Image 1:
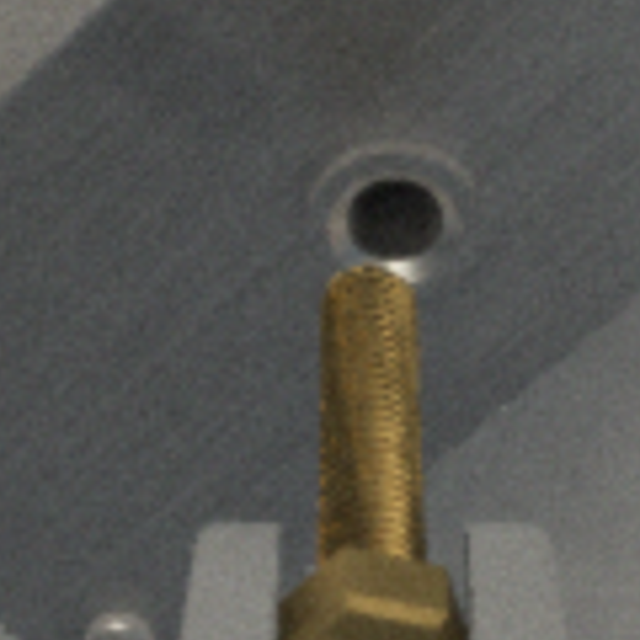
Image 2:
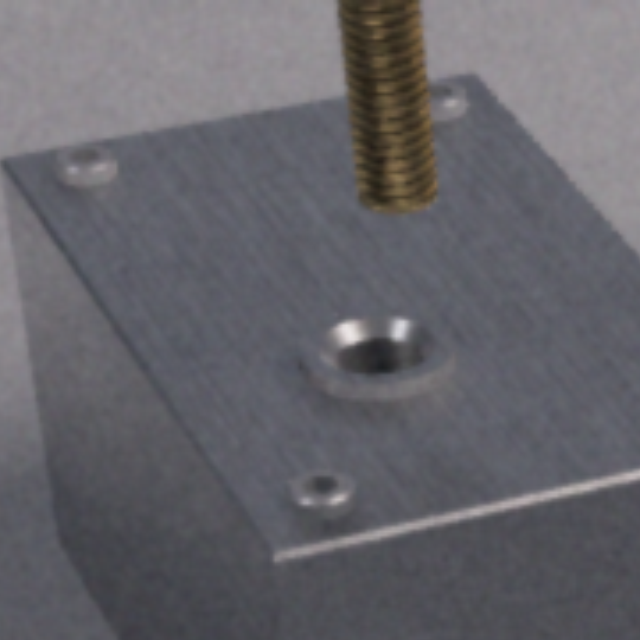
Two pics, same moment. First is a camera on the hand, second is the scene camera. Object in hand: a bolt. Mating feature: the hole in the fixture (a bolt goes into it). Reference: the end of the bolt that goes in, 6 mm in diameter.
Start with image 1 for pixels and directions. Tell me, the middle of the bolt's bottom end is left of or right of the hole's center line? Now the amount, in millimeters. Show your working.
Leading end at (368, 303), hole at (394, 229)
Gap along the axis ≈ 11.7 mm
Pushed straight in, it lands at (368, 203)
Its miss has a component of 25.7 px left
Scale that way ≈ 15.38 px/mm
Offset = 25.7 / 15.38 = 1.7 mm
Final answer: Left, 1.7 mm
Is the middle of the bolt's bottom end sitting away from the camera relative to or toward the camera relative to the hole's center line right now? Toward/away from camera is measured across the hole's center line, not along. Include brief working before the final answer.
Image 1: leading end at (368, 303), hole at (394, 229)
Image 2: leading end at (397, 197), hole at (377, 345)
Let g be the gap along the axis, d the offset away from image 1's camera, and s the offset to the right in image 1
s ≈ -1.7 mm
In image 1 it looks 4.5 mm out along the axis: 0.53 g + 0.85 d + 0.01 s = 4.5
In image 2 it looks 10.5 mm out along the axis: 0.88 g + 0.23 d - 0.42 s = 10.5
Solving: g = 11.6 mm, d = -1.9 mm
Final answer: Toward
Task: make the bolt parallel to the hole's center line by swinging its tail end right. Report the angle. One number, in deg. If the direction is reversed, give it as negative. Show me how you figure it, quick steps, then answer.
Leading end at (368, 303)
30 mm back along its center line: (372, 618)
If it were straight, that would be at (367, 619)
The difference has a component of 5.1 px right
At about 19.07 px/mm, that's 5.1 / 19.07 = 0.3 mm
Its tail end leans asin(0.3 / 30) = 1° that way, so its leading end points left
Final answer: -1
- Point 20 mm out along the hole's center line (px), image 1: (396, 408)
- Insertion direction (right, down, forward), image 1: [0.00, -0.43, 0.90]
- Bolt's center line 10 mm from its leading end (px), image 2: (385, 69)
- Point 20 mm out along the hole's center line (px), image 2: (352, 96)
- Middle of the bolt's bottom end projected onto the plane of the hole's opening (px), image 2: (411, 339)
